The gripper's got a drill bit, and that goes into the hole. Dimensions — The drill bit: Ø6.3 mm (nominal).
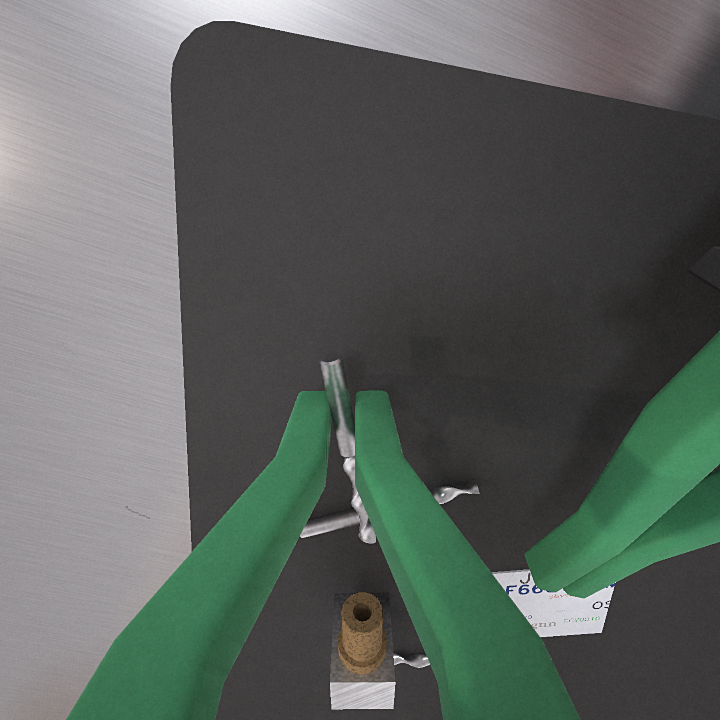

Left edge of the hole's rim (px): [352, 611]
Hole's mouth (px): [362, 611]
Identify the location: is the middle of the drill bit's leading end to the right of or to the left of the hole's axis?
Right
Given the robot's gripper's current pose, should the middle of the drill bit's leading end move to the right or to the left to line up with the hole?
Left
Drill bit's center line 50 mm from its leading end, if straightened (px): [369, 425]
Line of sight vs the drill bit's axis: 39°
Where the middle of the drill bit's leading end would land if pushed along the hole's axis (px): [367, 603]
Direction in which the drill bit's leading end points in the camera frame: [0.15, 0.87, 0.46]
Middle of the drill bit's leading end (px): [367, 539]
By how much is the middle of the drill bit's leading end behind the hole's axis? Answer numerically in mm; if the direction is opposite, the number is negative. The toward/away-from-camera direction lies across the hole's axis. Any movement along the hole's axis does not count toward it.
3
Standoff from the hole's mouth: 37 mm
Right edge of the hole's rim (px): [371, 611]
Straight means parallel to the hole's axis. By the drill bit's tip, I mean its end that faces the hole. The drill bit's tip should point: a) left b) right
a
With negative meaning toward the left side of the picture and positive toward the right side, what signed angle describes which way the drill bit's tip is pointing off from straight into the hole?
+8°
